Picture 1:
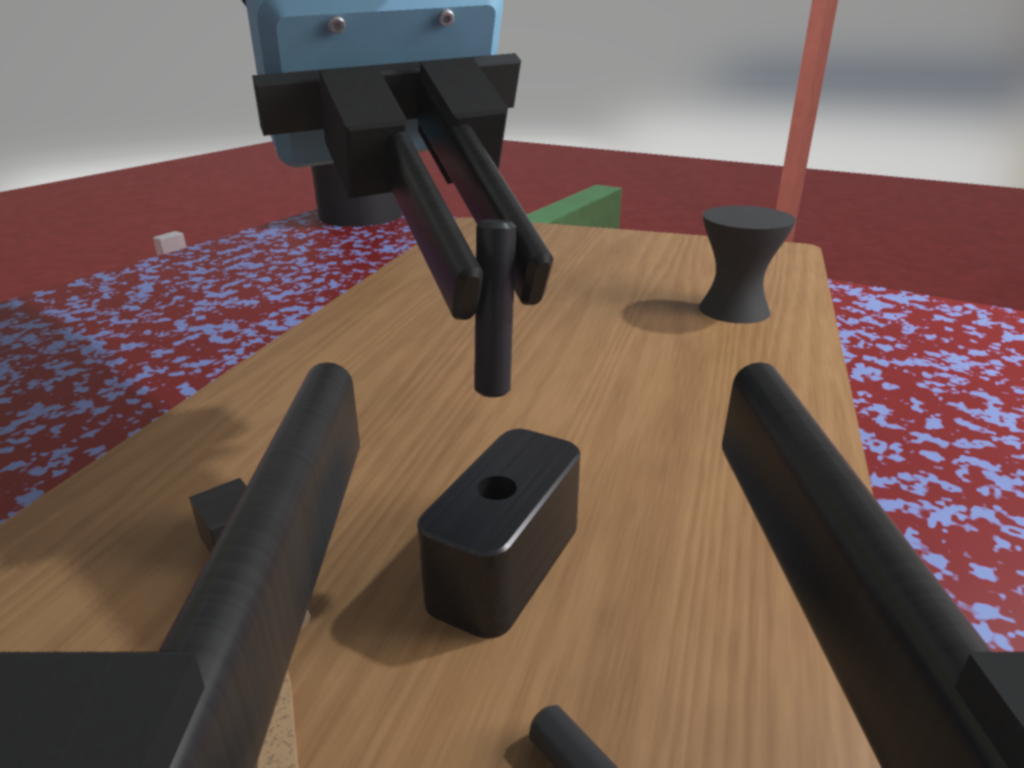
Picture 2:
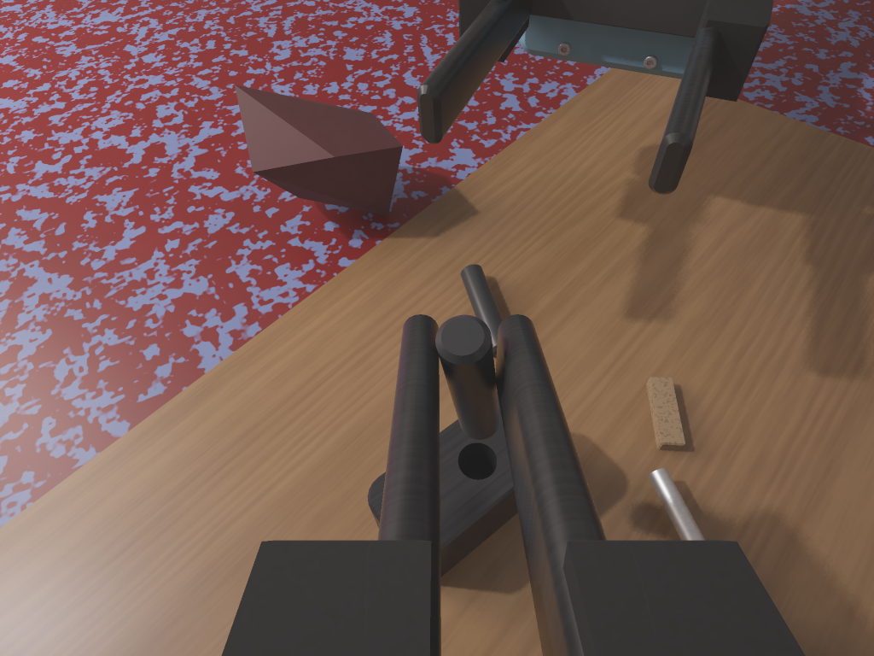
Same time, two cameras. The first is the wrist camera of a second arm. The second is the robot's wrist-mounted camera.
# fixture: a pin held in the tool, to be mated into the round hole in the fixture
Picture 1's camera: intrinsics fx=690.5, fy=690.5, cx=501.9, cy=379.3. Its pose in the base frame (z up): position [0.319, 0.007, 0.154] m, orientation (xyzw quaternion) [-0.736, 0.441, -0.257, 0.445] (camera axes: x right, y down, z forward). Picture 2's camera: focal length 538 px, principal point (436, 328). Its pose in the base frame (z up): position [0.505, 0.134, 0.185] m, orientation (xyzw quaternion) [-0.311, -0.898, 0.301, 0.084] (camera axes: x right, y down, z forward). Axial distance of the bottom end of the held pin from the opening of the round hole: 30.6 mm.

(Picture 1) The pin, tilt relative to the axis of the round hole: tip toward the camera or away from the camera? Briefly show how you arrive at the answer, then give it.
Tip at (492, 392)
30 mm back along its center line: (494, 284)
If it were straight, that would be at (489, 289)
The difference has a component of 6.4 px away from the camera
At about 1.37 px/mm, that's 6.4 / 1.37 = 4.7 mm
Its upper end leans asin(4.7 / 30) = 9° that way, so its tip points toward the camera
Answer: Toward
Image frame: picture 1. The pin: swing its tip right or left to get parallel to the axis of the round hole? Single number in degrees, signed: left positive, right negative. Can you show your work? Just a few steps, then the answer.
Tip at (492, 392)
30 mm back along its center line: (494, 284)
If it were straight, that would be at (489, 289)
The difference has a component of 5.1 px right
At about 3.9 px/mm, that's 5.1 / 3.9 = 1.3 mm
Its upper end leans asin(1.3 / 30) = 2° that way, so its tip points left
Answer: -2
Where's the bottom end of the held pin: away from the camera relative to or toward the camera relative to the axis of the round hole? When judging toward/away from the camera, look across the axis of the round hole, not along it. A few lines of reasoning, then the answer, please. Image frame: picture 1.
Picture 1: tip at (492, 392), round hole at (496, 487)
Picture 2: tip at (480, 421), round hole at (477, 460)
Let g be the gap along the axis, d the offset away from picture 1's camera, and s the offset to the right in picture 1
s ≈ -0.7 mm
In picture 1 it looks 25.8 mm out along the axis: 0.8 g + 0.6 d = 25.8
In picture 2 it looks 9.6 mm out along the axis: 0.38 g - 0.88 d + 0.27 s = 9.6
Solving: g = 30.7 mm, d = 2.1 mm
Answer: Away
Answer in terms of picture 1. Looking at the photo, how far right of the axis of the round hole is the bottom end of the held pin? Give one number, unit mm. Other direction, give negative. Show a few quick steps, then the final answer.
Tip at (492, 392), round hole at (496, 487)
Gap along the axis ≈ 30.6 mm
Pushed straight in, it lands at (494, 483)
Its miss has a component of 2.4 px left
Scale that way ≈ 3.41 px/mm
Offset = 2.4 / 3.41 = 0.7 mm
Answer: -0.7
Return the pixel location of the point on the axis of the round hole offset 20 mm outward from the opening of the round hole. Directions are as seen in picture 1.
(495, 429)
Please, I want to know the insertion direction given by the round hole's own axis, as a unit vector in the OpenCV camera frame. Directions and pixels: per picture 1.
[0.01, 0.88, 0.47]
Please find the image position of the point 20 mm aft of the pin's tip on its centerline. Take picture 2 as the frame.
(473, 391)
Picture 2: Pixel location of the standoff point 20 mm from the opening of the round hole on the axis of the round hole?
(479, 431)
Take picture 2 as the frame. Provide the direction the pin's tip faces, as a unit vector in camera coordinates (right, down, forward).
[0.14, 0.48, 0.87]
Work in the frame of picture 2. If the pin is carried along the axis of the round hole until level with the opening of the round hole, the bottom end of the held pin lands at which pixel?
(477, 468)
